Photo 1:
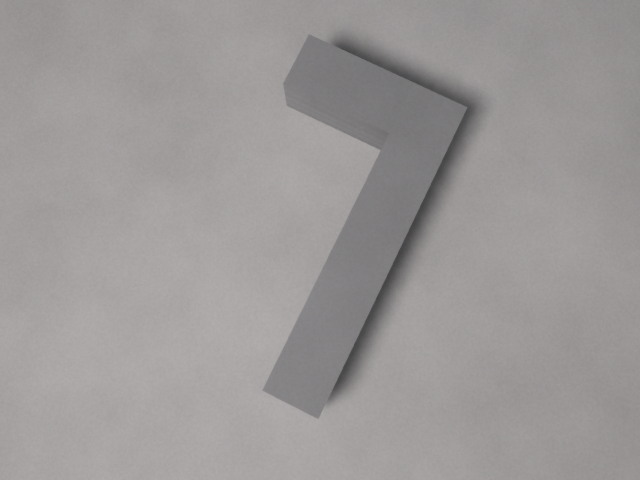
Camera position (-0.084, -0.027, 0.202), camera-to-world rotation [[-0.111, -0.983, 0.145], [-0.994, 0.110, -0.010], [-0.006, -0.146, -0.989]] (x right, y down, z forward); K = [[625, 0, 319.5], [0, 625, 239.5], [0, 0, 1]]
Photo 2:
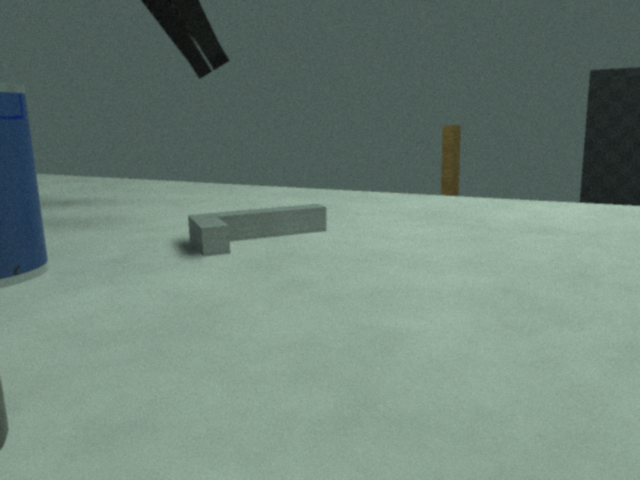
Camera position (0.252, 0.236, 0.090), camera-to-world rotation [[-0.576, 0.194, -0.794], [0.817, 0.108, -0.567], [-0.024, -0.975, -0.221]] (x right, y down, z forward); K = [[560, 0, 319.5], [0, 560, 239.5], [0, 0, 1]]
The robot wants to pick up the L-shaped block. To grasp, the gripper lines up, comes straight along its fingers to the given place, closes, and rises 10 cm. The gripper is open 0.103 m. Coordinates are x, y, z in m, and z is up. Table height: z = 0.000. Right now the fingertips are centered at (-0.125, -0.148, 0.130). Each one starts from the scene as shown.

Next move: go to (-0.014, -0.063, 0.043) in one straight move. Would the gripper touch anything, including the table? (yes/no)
no

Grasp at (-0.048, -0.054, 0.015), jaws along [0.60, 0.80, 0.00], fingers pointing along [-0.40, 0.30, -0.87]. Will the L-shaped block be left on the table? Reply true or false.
false

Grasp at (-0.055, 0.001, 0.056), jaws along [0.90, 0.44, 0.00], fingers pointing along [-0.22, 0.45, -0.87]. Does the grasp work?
No

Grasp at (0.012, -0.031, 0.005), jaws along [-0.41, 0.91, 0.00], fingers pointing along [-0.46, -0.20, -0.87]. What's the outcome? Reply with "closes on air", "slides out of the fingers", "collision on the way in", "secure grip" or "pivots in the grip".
collision on the way in

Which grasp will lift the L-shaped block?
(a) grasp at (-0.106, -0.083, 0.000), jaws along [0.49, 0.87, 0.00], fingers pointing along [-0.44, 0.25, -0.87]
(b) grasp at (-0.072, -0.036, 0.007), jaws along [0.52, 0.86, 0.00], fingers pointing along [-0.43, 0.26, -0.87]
(b)

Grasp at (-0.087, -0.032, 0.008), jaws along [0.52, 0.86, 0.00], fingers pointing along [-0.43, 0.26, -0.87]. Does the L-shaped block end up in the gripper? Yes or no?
Yes

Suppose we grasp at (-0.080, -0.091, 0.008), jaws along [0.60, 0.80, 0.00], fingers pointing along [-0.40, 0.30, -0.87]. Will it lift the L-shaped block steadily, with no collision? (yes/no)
no

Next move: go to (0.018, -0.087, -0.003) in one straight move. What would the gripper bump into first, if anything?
The can

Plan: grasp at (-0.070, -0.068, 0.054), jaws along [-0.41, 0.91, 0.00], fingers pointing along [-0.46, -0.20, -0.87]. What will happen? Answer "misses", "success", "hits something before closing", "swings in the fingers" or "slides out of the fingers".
misses
